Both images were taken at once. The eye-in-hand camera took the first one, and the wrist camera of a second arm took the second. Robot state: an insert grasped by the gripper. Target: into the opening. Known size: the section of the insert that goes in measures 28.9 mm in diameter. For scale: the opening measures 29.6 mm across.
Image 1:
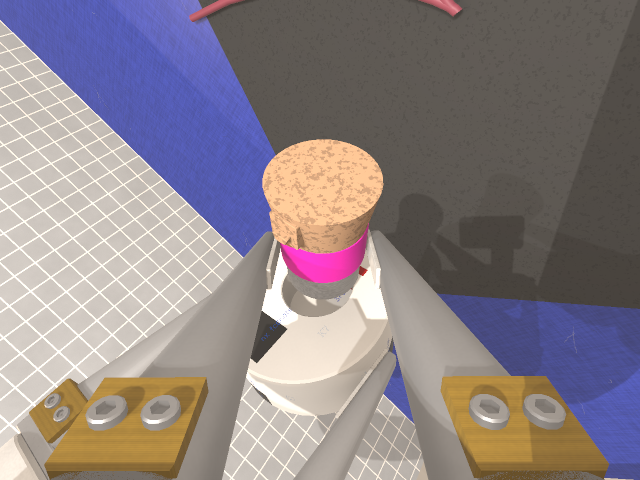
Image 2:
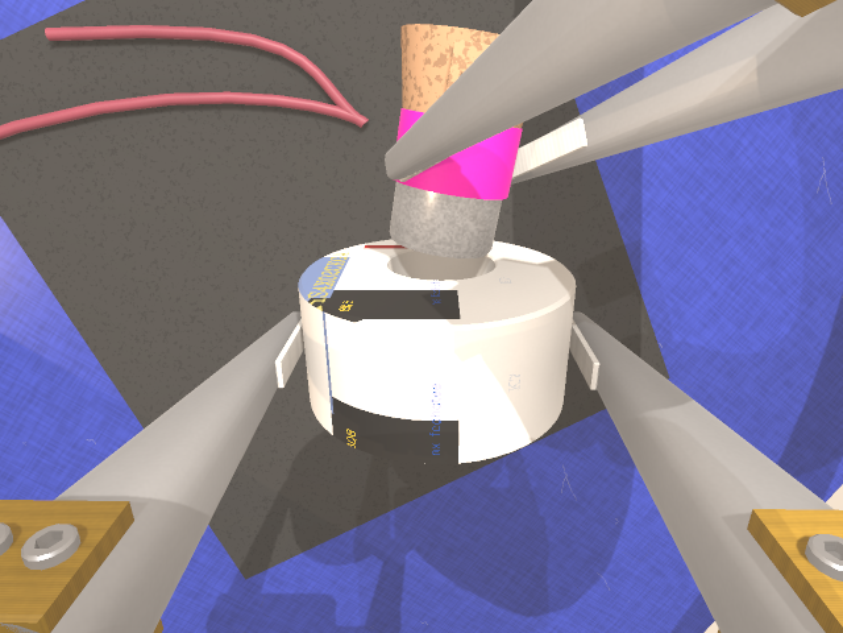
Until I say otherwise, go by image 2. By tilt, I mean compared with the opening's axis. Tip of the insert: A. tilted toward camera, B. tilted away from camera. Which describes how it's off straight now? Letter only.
A

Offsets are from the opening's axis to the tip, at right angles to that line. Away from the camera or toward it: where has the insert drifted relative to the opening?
Away from it

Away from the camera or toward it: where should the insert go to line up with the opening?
Toward it

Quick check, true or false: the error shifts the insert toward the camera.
False

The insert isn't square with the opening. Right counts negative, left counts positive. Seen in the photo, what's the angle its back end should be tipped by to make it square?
9°

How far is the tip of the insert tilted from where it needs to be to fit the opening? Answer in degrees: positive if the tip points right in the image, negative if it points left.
-9°

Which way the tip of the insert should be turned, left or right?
It should be turned to the right.
